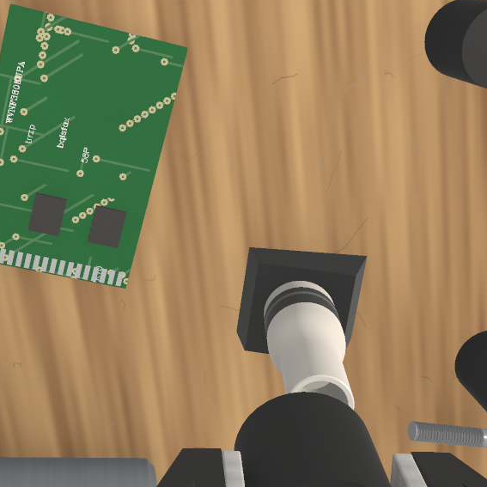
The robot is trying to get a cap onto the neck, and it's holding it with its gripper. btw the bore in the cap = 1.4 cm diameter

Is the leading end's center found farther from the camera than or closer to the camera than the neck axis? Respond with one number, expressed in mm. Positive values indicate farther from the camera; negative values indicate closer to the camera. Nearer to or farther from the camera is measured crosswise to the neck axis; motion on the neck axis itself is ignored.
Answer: -16.7
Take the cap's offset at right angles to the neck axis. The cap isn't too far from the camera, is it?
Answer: No, it isn't.
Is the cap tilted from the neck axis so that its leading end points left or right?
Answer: left
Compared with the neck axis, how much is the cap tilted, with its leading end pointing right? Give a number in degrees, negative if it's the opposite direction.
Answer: -3
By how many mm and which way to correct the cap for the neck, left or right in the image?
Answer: 4.2 mm right
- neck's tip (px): (320, 405)
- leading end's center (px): (302, 452)
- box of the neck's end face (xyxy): [287, 375, 354, 434]
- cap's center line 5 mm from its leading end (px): (308, 475)
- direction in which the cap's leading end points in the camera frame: [0.02, -0.25, 0.97]
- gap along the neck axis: 38.6 mm
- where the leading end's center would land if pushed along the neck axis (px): (280, 327)
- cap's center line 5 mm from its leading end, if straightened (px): (306, 475)
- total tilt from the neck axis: 3°
